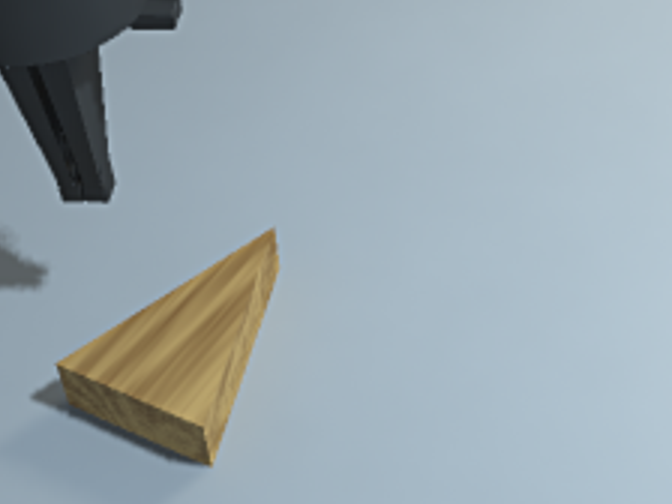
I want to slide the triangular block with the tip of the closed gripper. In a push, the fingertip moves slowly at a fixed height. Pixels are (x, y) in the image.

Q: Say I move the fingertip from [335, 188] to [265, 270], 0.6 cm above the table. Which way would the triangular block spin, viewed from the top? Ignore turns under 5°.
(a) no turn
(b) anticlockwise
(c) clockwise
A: a
